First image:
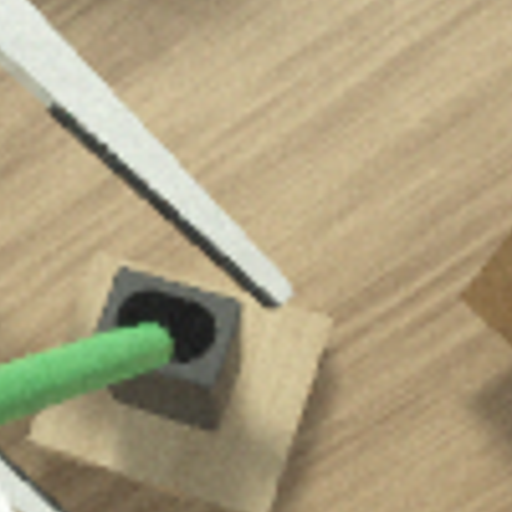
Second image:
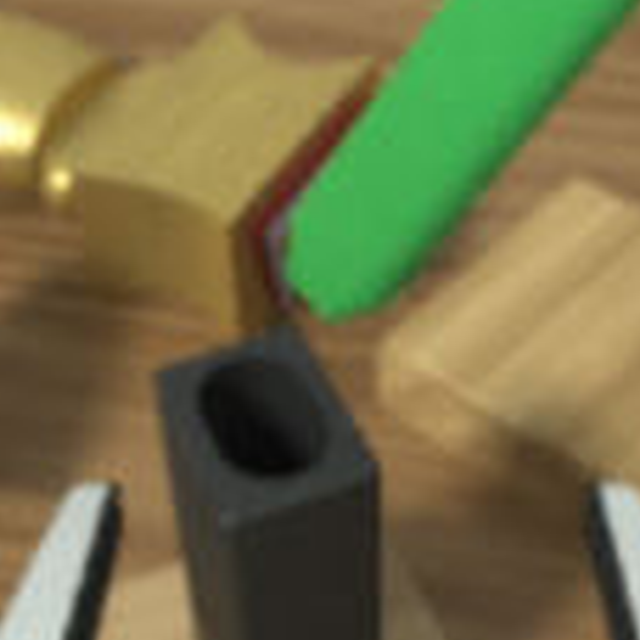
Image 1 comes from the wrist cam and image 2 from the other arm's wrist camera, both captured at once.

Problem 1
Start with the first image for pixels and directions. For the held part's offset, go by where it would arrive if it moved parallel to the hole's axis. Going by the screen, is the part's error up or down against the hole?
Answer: The error is down on the screen.
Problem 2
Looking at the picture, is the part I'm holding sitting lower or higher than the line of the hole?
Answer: lower
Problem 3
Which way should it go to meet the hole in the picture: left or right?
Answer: Right
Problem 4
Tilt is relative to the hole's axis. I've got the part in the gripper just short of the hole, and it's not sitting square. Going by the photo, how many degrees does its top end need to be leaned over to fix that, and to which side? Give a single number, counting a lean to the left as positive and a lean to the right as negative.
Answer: -22°
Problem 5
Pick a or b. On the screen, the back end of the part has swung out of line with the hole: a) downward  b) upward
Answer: a
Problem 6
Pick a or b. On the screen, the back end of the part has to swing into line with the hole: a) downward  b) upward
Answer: b
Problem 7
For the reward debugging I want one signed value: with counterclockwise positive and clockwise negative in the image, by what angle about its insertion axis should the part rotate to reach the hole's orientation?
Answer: -25°
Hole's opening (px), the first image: x=165, y=325
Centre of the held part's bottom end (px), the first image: x=148, y=343
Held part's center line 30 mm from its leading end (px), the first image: x=27, y=385
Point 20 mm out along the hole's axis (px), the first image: x=157, y=288
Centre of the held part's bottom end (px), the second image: x=318, y=291
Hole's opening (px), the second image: x=262, y=416
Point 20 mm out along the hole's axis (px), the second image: x=245, y=205
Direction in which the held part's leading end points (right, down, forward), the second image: [-0.47, 0.55, 0.69]
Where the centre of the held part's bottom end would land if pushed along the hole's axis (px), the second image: x=322, y=395
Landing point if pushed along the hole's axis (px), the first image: x=153, y=360
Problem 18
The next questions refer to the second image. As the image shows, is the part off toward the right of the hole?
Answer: Yes
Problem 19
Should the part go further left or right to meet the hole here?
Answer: left
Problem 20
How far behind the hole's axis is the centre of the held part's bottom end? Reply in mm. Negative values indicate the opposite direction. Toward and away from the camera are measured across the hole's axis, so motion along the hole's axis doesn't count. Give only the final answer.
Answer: +2
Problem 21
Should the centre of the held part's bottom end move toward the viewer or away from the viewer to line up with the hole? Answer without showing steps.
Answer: Toward
